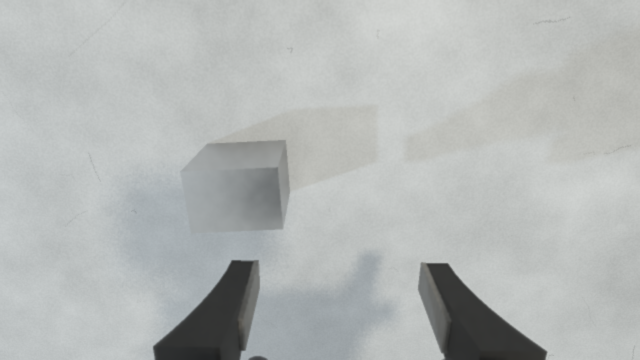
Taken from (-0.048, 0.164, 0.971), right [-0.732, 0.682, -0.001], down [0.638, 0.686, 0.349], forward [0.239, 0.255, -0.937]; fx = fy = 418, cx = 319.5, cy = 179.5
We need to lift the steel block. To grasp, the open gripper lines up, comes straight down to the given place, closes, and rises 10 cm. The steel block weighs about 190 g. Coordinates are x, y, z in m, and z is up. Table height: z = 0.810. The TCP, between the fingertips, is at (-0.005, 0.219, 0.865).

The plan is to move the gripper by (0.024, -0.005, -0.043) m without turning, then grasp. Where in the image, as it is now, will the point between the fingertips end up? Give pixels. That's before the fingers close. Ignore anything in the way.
(282, 241)

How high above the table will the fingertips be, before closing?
0.012 m

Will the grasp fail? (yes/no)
yes

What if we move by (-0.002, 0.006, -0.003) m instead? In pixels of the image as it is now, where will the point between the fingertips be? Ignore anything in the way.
(355, 277)

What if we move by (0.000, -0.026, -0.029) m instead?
(285, 181)

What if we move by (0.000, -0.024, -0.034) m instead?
(290, 179)
